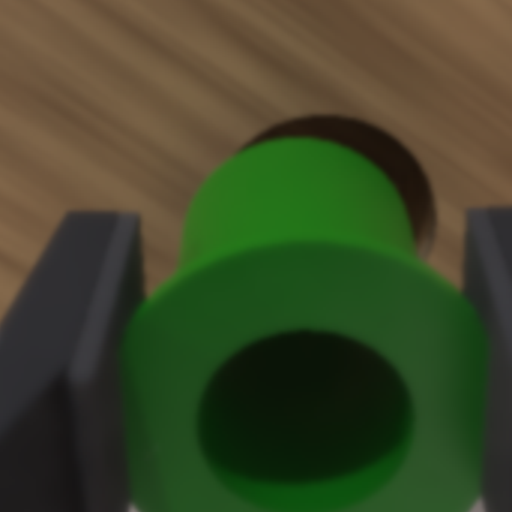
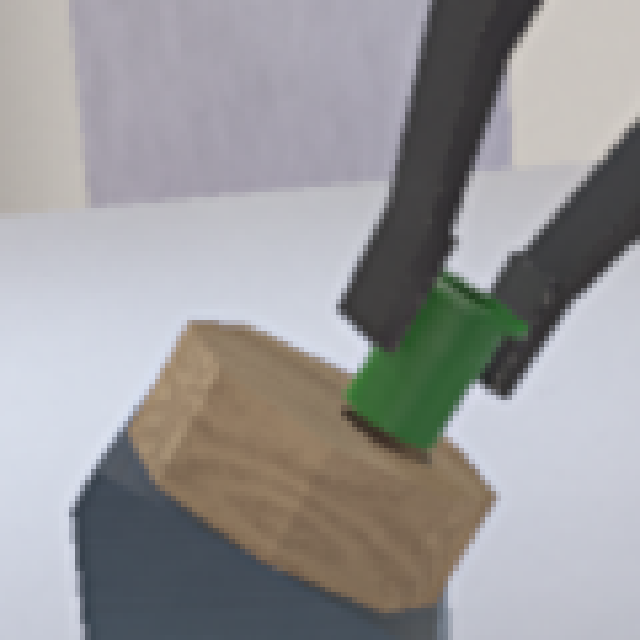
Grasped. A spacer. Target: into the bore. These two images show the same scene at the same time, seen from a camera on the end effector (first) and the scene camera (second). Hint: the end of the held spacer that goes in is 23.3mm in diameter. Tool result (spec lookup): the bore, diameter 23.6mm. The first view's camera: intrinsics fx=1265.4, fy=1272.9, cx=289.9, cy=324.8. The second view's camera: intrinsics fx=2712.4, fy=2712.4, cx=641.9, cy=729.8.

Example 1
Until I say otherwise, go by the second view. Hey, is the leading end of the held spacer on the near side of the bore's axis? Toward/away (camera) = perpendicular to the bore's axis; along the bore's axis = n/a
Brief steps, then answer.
The second view: leading end at (389, 421), bore at (387, 437)
The first view: leading end at (296, 248), bore at (323, 223)
Let g be the gap along the axis, d the offset away from the second view's camera, and s the offset to the right in the second view
s ≈ -1.5 mm
In the second view it looks 3.1 mm out along the axis: 0.98 g + 0.21 d = 3.1
In the first view it looks 2.3 mm out along the axis: 0.4 g - 0.68 d + 0.62 s = 2.3
Solving: g = 3.7 mm, d = -2.6 mm
=> Yes
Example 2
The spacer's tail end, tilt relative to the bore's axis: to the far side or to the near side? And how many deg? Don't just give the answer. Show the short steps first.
If it were straight, the spacer would be seen about 78° from end-on
It's seen about 79° from end-on
Its tail end leans 79 - 78 = 1° to the far side, so its leading end points to the near side
=> Far side, 1°
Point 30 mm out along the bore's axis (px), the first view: (330, 368)
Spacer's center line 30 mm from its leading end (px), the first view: (304, 402)
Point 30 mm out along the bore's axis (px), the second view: (455, 321)
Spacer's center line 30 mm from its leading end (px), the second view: (459, 305)
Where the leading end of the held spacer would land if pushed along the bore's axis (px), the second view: (380, 435)
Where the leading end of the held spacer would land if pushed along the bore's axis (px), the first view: (296, 233)
